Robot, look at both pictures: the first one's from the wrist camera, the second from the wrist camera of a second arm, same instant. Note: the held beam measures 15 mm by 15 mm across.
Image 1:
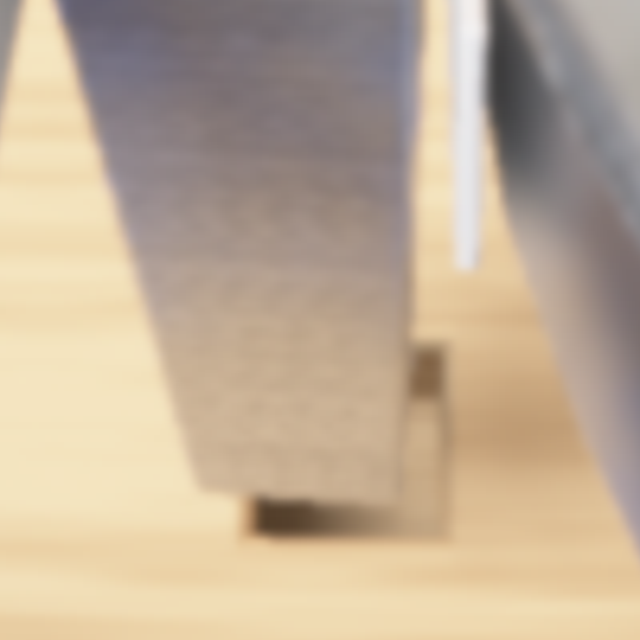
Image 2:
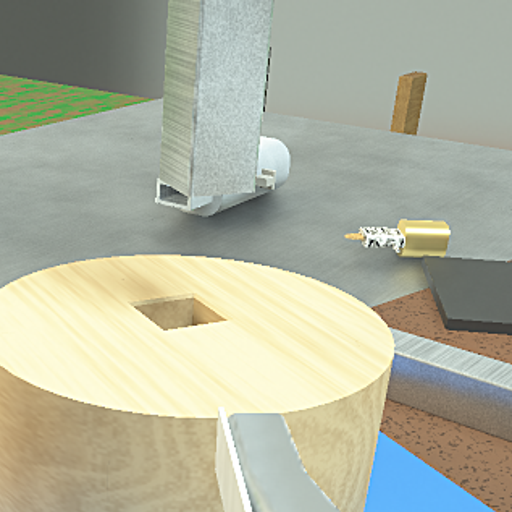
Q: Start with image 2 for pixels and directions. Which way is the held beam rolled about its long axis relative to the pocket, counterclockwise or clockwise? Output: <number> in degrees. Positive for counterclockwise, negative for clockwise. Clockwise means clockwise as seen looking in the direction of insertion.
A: -4
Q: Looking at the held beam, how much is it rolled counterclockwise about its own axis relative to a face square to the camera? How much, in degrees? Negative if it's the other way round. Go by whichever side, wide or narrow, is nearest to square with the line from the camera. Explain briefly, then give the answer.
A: Across its bottom, its midline runs from [172, 187] to [239, 182]
Square to the camera, that would run from [169, 182] to [243, 187]
So it's rolled about 27° counterclockwise
Answer: 27
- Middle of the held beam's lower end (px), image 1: [303, 396]
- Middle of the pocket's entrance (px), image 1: [346, 441]
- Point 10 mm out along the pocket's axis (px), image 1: [345, 415]
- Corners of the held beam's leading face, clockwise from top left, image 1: [207, 288], [415, 302], [402, 506], [190, 491]
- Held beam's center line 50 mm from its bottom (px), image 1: [284, 202]
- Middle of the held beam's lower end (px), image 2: [206, 185]
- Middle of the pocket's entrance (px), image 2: [180, 310]
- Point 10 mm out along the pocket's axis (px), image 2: [183, 266]
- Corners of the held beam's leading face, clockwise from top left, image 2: [157, 178], [222, 173], [256, 192], [188, 197]
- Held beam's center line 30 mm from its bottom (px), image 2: [218, 21]
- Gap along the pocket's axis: 27.6 mm
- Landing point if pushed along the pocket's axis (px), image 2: [196, 313]
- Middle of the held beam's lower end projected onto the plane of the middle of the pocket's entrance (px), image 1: [311, 471]
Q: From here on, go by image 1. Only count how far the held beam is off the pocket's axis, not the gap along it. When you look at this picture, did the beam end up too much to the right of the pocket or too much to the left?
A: left
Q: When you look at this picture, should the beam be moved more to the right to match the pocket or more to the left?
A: right
